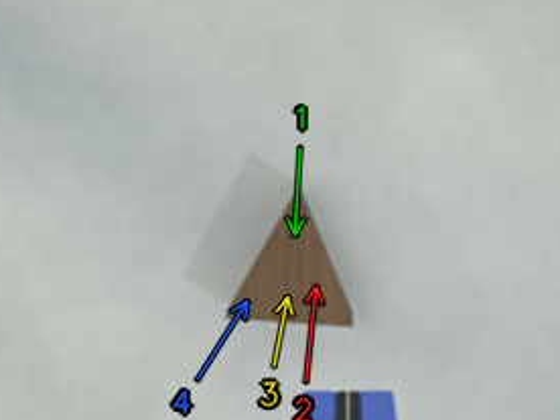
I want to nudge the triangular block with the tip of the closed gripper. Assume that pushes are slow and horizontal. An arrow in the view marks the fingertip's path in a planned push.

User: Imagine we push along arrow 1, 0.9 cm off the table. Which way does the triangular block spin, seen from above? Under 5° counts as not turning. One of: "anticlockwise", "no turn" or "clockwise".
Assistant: no turn
